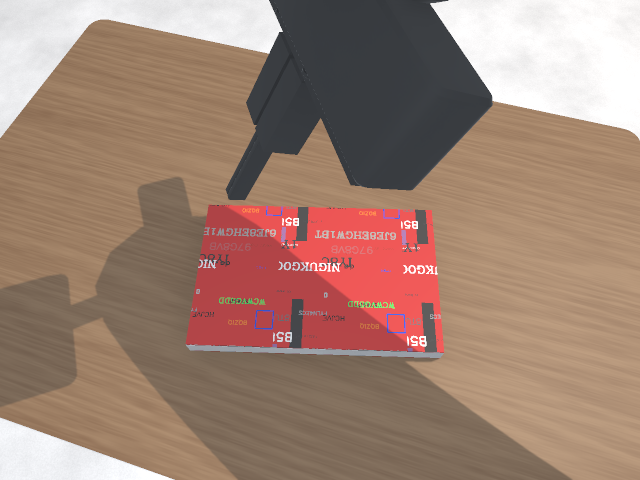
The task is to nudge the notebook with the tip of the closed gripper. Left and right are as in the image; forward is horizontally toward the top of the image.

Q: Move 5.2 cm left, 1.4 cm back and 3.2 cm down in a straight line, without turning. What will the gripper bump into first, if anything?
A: Nothing
